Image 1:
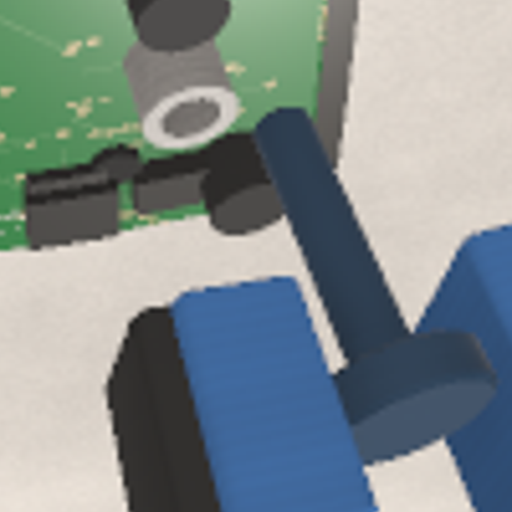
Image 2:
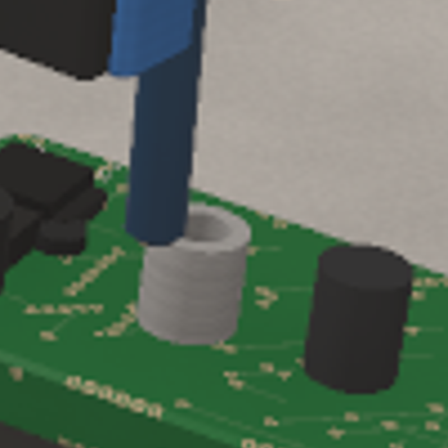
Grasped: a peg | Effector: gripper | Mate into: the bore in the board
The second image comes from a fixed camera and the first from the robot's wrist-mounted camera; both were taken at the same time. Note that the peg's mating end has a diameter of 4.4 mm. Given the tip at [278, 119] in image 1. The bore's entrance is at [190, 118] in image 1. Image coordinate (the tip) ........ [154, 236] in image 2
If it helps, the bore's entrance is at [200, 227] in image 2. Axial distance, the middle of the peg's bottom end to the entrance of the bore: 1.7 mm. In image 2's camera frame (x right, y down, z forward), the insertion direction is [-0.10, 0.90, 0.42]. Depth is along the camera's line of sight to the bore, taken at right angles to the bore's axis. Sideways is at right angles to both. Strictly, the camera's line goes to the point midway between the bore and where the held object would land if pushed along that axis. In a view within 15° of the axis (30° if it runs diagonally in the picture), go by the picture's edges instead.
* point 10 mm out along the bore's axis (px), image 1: [221, 209]
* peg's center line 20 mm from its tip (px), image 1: [362, 312]
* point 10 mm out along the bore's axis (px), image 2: [218, 103]
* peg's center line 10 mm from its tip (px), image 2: [165, 110]
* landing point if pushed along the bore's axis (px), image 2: [151, 257]
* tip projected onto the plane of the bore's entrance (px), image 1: [272, 105]
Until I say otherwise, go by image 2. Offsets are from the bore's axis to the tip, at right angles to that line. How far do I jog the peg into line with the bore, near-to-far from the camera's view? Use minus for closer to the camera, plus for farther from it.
+5.6 mm
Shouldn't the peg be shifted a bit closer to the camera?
No
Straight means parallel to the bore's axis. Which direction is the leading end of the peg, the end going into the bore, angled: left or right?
right
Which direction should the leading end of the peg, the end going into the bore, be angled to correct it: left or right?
left
